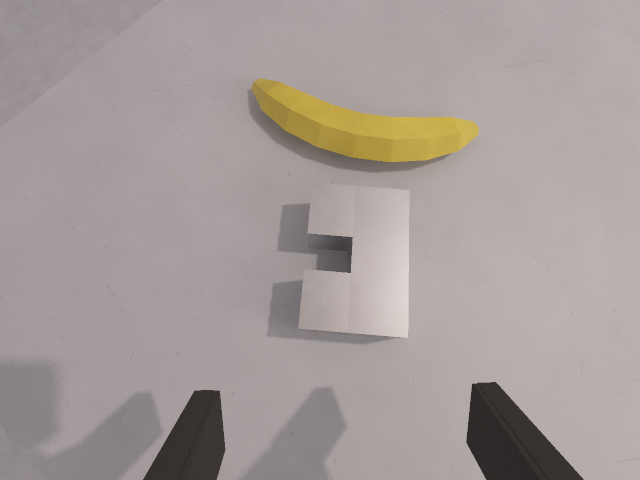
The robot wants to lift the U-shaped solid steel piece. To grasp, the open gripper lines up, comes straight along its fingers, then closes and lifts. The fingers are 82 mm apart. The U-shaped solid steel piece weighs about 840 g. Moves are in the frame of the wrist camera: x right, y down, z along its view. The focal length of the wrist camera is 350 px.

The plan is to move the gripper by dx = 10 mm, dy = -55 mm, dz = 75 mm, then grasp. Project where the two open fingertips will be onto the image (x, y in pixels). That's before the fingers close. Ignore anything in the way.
[280, 248] and [429, 245]

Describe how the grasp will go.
It's held firmly, and lifts cleanly.

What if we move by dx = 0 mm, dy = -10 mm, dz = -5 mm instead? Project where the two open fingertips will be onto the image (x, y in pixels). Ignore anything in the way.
[218, 395] and [474, 388]
